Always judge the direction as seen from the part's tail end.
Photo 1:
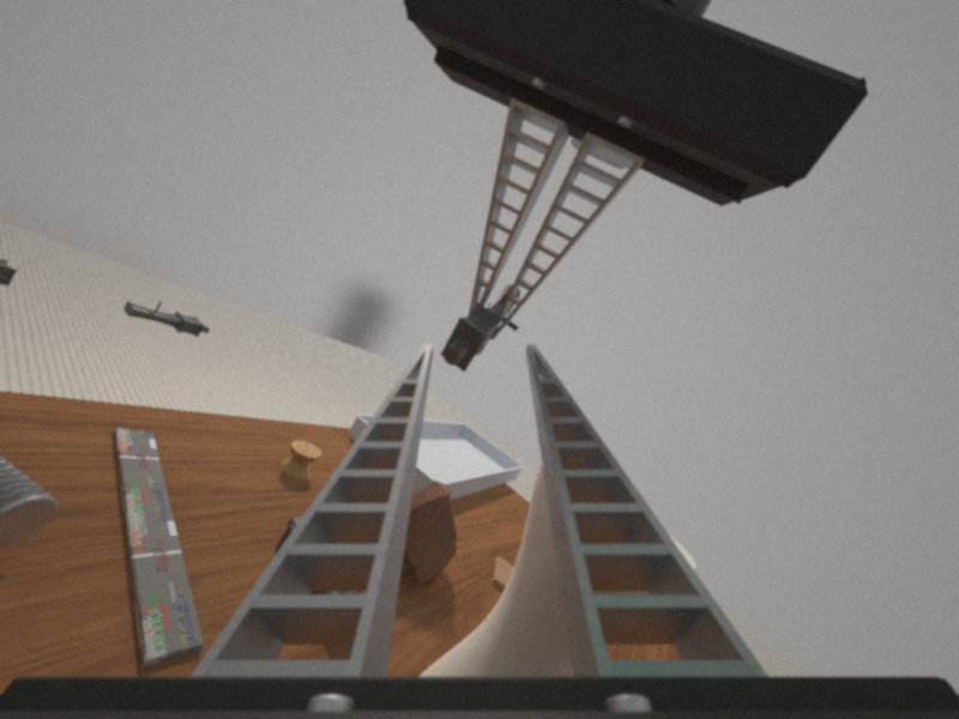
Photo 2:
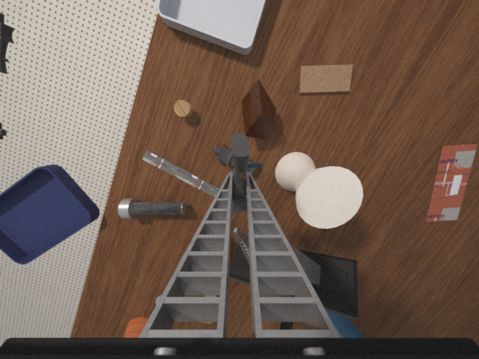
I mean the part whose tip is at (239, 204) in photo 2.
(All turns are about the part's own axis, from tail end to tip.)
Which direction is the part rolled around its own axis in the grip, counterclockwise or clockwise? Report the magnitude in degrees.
Counterclockwise, 6.8 deg

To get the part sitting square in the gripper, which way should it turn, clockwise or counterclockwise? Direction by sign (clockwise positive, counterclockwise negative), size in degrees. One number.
6.8

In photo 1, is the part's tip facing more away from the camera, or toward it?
Toward
